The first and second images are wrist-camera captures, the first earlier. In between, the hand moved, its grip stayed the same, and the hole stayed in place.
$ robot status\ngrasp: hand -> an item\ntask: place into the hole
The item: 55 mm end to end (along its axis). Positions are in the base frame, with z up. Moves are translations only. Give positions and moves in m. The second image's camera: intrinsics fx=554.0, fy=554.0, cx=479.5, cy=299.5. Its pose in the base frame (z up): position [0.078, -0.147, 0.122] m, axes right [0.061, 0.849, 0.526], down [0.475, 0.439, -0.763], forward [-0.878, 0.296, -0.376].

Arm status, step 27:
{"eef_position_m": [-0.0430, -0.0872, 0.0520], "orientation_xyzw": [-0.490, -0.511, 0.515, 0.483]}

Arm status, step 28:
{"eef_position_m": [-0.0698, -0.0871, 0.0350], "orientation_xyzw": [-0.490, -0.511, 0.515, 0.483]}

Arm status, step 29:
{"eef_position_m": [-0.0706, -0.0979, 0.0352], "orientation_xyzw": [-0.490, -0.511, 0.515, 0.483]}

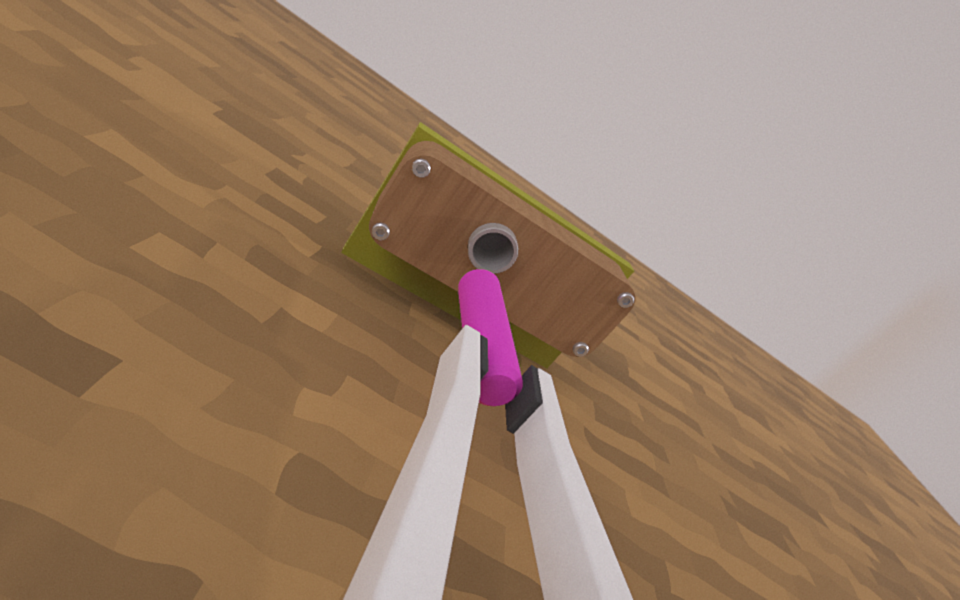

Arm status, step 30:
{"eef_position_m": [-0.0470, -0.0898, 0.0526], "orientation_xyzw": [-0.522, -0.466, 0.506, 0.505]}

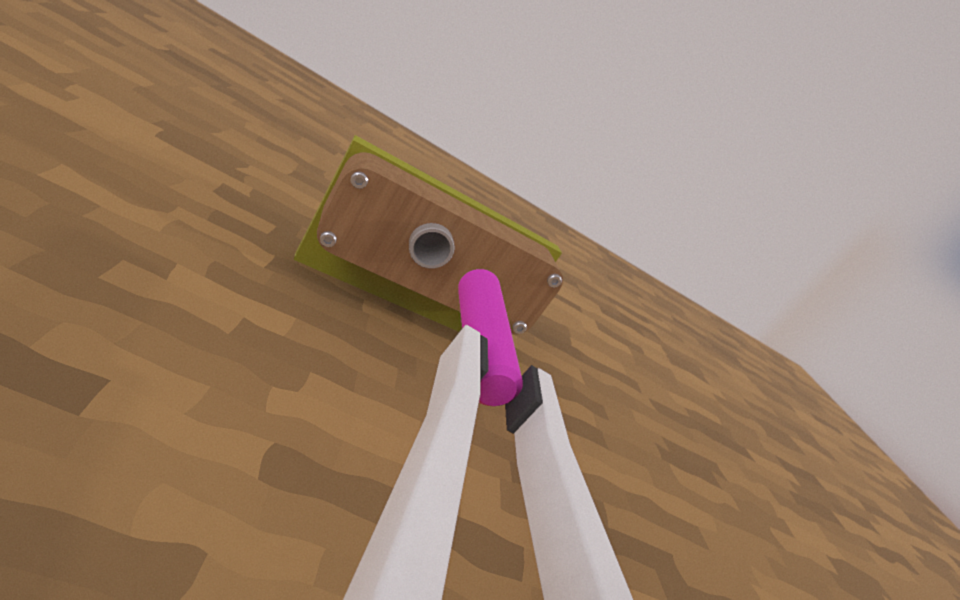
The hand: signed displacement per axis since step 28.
[0.0228, -0.0027, 0.0176]
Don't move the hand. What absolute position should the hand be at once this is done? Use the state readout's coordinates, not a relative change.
[-0.0470, -0.0898, 0.0526]
